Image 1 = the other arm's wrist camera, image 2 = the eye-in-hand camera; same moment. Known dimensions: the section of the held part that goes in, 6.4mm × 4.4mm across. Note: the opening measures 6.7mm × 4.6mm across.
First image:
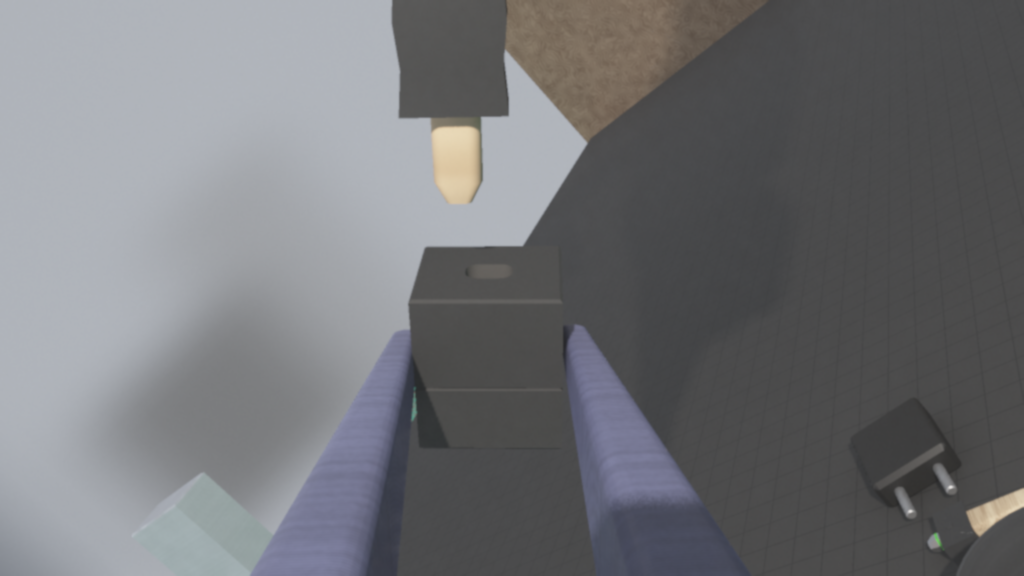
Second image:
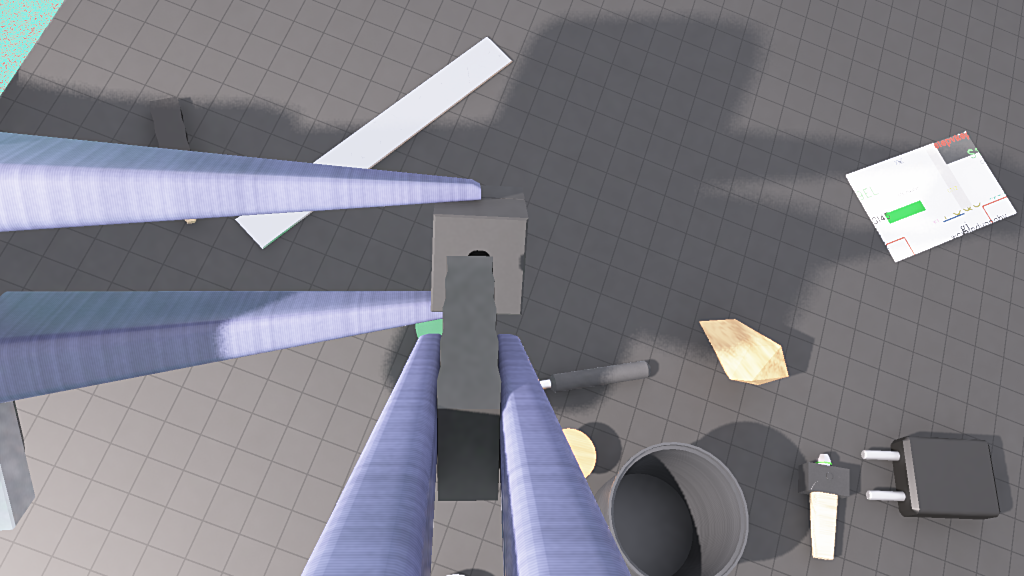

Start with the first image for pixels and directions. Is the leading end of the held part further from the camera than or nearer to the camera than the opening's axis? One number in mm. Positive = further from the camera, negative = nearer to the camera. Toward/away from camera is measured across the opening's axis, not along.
-2
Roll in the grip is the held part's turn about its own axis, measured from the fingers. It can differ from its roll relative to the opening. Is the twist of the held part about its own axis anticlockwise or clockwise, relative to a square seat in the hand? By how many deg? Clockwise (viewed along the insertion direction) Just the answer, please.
0 degrees
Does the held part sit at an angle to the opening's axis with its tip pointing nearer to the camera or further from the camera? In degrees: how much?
0 degrees
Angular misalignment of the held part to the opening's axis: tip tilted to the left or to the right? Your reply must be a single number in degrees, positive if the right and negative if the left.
0
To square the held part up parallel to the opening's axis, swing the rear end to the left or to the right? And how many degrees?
0 degrees
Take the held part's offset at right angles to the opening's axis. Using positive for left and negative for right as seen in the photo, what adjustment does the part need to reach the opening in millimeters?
-4 mm
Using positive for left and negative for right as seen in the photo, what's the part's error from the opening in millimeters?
+4 mm
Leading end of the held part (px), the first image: (459, 200)
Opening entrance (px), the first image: (489, 271)
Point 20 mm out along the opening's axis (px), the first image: (484, 132)
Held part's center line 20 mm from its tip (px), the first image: (452, 48)
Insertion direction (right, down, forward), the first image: [0.02, 0.90, 0.44]
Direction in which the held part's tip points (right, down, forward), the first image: [0.02, 0.90, 0.44]
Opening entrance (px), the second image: (478, 266)
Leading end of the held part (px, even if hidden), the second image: (469, 268)
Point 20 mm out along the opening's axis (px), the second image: (479, 305)
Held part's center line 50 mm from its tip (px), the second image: (468, 397)
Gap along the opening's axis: 11 mm
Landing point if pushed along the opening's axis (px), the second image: (469, 249)
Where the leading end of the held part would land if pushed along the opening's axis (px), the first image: (463, 276)
